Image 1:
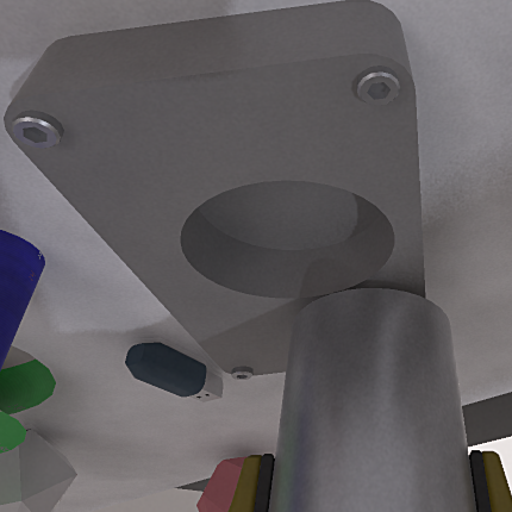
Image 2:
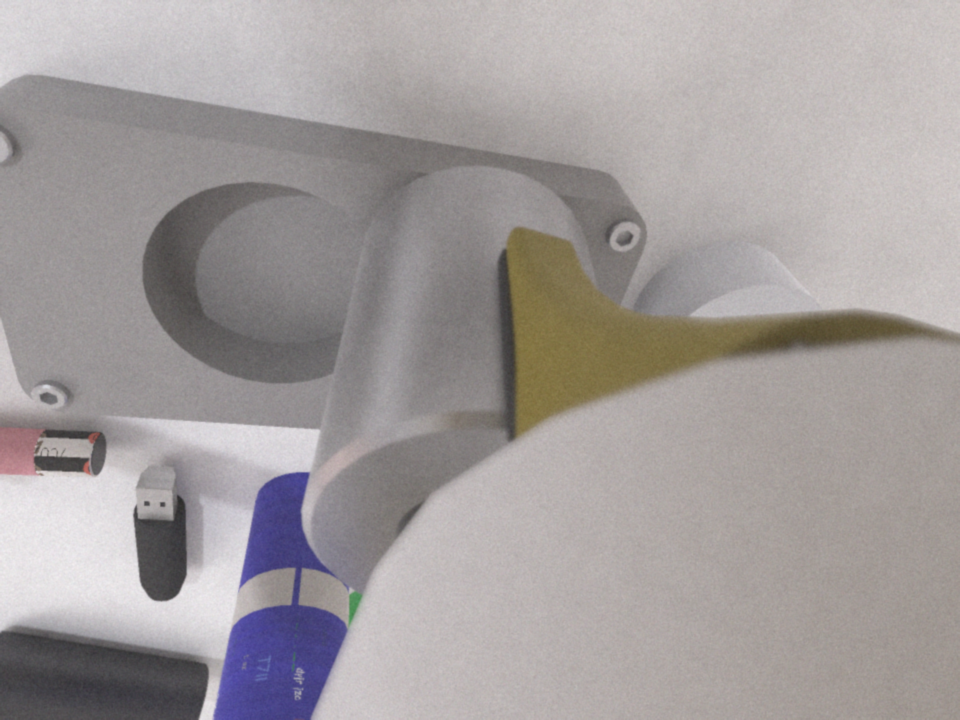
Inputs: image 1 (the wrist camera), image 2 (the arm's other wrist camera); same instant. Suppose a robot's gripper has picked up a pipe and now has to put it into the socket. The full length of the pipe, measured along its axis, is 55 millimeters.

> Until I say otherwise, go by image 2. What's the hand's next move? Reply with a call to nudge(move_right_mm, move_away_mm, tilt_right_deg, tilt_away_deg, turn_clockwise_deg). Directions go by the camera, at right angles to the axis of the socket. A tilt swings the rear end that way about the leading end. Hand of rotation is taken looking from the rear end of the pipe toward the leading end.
nudge(-36.0, 8.9, 6, -3, 0)
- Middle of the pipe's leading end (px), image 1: (371, 333)
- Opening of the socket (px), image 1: (290, 248)
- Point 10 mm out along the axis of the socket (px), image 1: (288, 292)
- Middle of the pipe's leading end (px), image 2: (474, 272)
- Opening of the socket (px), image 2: (271, 294)
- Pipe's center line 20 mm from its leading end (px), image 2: (475, 345)
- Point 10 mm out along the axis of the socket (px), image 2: (264, 326)
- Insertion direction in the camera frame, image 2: [-0.12, -0.63, 0.77]
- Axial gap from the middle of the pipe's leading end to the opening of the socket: 4.9 mm
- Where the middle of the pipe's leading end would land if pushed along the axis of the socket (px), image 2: (471, 258)
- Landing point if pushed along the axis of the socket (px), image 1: (369, 314)
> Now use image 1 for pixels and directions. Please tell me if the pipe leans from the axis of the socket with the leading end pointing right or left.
Right
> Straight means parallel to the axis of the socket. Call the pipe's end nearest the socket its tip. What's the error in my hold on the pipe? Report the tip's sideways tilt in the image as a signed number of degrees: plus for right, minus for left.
4°
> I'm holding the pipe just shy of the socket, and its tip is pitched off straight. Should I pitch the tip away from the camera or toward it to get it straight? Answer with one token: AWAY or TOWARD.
TOWARD
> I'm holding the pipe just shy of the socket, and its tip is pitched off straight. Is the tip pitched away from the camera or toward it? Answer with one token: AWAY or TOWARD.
AWAY
